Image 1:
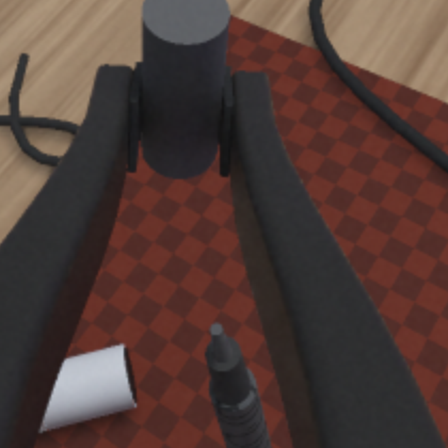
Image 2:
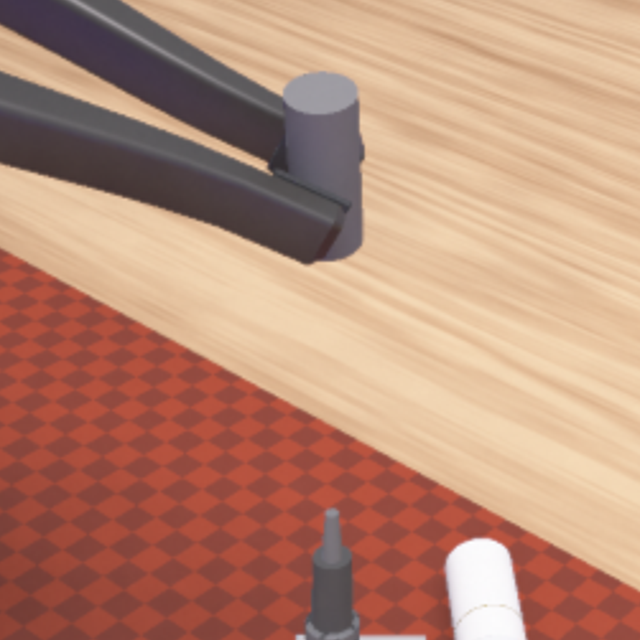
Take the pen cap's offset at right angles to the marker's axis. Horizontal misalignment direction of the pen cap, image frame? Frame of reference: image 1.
right

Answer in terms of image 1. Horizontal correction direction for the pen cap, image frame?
left

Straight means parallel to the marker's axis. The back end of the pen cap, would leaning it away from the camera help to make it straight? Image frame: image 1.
Yes

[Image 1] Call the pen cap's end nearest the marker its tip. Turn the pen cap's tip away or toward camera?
toward

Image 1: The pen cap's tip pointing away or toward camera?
away

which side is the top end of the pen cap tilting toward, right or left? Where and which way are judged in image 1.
right
